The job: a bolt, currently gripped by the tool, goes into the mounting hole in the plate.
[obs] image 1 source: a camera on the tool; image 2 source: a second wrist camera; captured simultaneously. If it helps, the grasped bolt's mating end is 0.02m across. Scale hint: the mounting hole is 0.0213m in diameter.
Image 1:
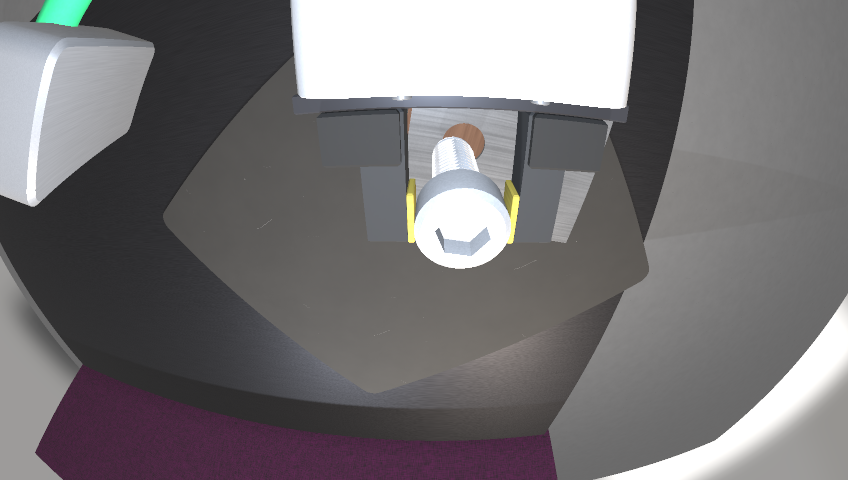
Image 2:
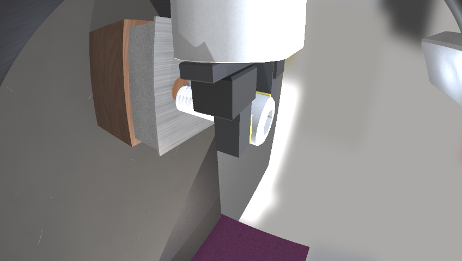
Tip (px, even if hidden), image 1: (452, 155)
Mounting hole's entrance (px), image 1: (463, 143)
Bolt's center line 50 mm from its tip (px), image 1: (460, 209)
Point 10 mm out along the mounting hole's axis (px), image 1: (465, 150)
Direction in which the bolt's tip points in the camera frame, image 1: [0.02, -0.59, 0.80]
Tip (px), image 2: (183, 98)
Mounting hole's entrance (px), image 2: (181, 89)
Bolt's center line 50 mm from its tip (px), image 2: (244, 115)
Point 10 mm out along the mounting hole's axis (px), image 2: (191, 91)
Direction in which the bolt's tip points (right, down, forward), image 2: [-0.89, -0.30, 0.36]
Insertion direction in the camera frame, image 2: [-0.89, -0.27, 0.38]
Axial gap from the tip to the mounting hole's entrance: 6.6 mm
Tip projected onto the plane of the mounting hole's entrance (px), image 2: (177, 96)
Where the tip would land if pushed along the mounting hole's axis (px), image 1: (451, 150)
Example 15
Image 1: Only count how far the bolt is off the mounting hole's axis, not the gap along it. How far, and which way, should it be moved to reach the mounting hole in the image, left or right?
6.4 mm right
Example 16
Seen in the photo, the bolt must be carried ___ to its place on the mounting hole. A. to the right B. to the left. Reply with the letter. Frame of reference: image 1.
A
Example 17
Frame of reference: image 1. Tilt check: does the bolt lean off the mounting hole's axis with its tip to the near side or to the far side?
Near side
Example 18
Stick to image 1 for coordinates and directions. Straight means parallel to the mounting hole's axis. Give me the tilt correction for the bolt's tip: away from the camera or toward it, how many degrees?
Away from the camera, 2.1°
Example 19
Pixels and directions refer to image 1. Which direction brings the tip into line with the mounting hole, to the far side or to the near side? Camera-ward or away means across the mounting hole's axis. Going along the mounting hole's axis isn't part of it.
Near side
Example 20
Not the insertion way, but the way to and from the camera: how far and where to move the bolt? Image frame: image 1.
2.5 mm closer to the camera
